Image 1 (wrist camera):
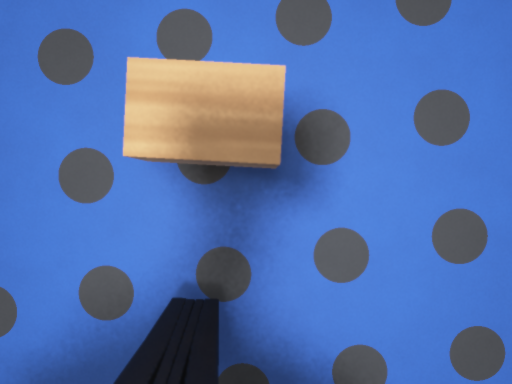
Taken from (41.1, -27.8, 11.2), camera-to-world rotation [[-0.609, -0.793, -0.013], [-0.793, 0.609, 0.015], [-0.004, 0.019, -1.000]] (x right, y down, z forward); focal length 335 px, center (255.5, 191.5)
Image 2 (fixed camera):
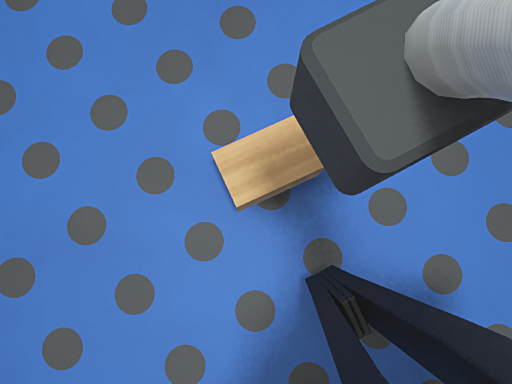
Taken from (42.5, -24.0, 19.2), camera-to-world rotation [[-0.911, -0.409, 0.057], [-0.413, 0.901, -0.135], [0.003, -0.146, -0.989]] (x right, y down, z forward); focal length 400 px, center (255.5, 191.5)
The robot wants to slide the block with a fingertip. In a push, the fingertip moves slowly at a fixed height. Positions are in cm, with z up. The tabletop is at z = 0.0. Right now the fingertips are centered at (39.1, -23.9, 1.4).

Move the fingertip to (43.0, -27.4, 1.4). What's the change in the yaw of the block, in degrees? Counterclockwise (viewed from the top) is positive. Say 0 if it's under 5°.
0

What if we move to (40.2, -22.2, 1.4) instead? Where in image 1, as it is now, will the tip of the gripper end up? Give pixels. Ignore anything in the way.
(126, 323)

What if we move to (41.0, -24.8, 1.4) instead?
(178, 249)

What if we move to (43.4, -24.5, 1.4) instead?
(122, 191)

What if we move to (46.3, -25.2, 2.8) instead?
(46, 82)
